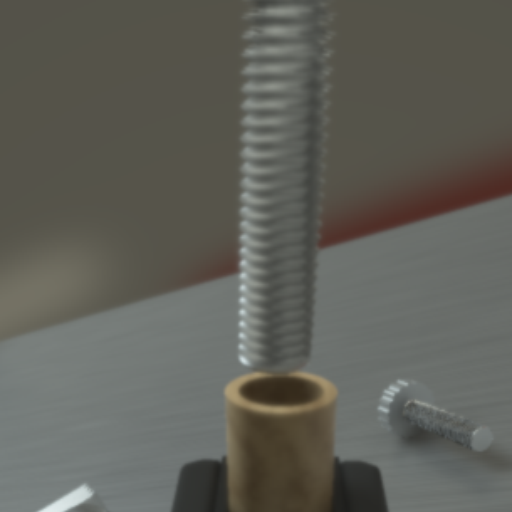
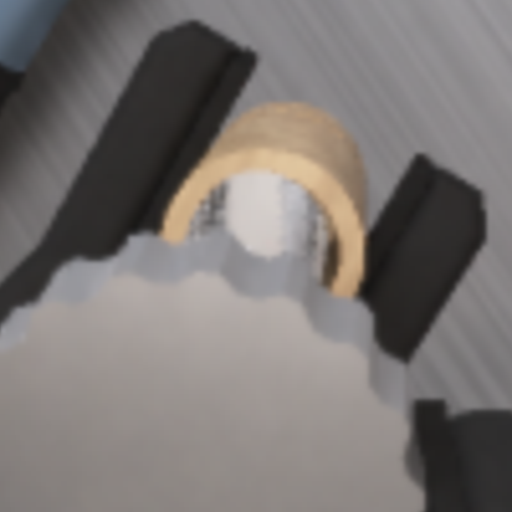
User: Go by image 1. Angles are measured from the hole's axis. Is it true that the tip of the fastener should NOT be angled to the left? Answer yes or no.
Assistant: yes

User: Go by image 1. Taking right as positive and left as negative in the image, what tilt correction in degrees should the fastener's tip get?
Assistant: 2°

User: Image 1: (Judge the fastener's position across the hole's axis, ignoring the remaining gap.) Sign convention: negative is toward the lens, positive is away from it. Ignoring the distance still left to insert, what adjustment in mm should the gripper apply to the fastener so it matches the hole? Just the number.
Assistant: -1.2

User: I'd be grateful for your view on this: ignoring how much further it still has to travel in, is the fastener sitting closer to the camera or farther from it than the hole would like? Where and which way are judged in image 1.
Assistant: farther

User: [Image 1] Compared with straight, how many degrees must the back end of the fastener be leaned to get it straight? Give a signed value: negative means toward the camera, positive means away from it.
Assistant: +6°

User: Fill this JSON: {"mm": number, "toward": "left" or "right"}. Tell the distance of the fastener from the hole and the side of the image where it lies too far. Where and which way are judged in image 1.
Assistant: {"mm": 0.7, "toward": "left"}
